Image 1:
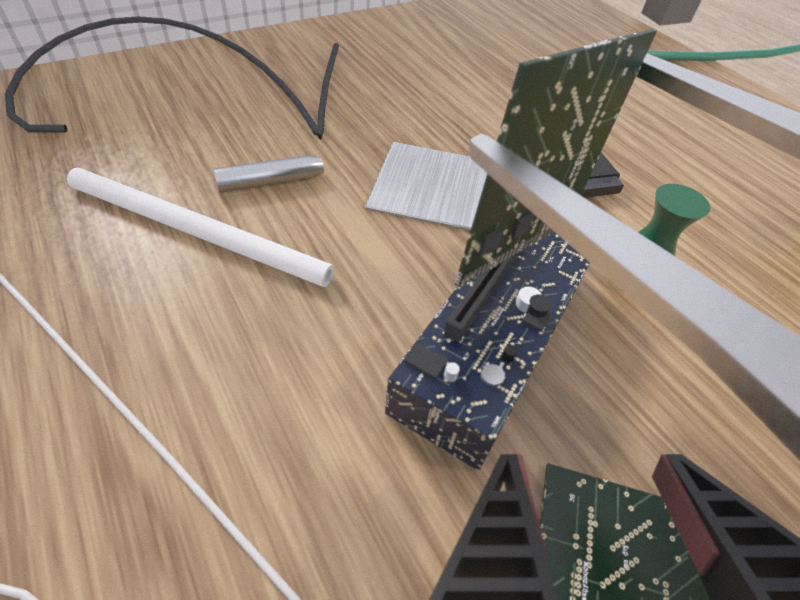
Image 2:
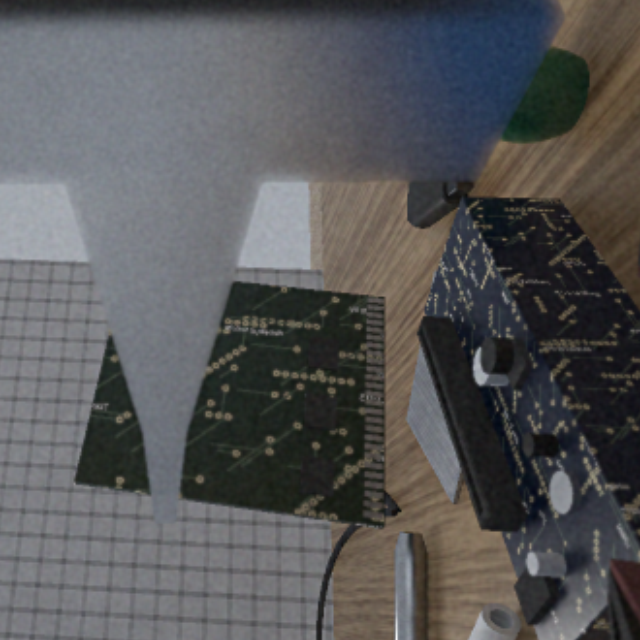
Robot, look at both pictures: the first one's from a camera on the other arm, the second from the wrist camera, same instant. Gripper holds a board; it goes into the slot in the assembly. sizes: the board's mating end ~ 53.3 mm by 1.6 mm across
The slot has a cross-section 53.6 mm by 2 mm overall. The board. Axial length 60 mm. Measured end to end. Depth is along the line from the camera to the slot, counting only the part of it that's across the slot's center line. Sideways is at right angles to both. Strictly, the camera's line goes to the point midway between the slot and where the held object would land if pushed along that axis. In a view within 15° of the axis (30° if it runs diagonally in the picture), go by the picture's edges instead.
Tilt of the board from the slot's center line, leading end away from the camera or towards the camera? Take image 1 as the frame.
Towards
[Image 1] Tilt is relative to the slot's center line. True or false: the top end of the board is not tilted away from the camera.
False
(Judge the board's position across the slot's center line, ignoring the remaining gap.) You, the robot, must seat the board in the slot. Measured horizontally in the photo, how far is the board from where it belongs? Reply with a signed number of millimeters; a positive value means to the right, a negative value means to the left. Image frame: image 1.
+4.9 mm
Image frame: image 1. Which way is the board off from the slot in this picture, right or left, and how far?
Right, 4.9 mm
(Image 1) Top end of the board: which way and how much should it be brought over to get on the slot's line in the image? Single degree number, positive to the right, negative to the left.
-2°
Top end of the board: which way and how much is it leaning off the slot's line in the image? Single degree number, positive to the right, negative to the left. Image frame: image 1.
2°
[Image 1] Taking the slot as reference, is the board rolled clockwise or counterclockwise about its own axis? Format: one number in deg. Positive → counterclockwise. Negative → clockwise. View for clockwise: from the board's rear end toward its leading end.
-17
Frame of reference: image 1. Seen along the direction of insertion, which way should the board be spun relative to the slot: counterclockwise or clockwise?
It should be spun counterclockwise.
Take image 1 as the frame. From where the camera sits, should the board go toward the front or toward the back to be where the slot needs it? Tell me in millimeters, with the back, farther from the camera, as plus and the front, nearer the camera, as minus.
+5.7 mm
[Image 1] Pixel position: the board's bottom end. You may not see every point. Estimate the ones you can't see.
[515, 252]
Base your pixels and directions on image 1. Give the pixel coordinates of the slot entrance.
[494, 269]
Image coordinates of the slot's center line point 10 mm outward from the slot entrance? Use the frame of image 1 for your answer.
[500, 248]
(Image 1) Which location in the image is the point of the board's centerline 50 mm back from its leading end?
[578, 91]
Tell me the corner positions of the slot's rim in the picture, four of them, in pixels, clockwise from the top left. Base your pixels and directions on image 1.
[522, 224], [527, 227], [460, 322], [455, 319]
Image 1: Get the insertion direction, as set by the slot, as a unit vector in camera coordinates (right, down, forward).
[-0.07, 0.63, 0.77]
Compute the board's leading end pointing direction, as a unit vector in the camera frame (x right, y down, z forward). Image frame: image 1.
[-0.13, 0.69, 0.71]
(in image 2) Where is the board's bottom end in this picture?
[384, 403]
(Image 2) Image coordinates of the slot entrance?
[447, 409]
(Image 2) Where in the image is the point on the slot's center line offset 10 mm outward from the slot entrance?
[400, 407]
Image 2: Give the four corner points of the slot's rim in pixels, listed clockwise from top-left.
[421, 327], [482, 509], [479, 515], [419, 333]
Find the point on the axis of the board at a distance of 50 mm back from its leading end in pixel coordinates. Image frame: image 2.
[148, 373]
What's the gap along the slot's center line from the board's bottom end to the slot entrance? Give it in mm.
15.6 mm
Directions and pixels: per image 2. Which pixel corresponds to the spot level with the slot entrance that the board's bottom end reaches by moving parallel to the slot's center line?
[460, 406]
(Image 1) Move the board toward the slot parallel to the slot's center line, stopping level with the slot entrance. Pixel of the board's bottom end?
[504, 285]
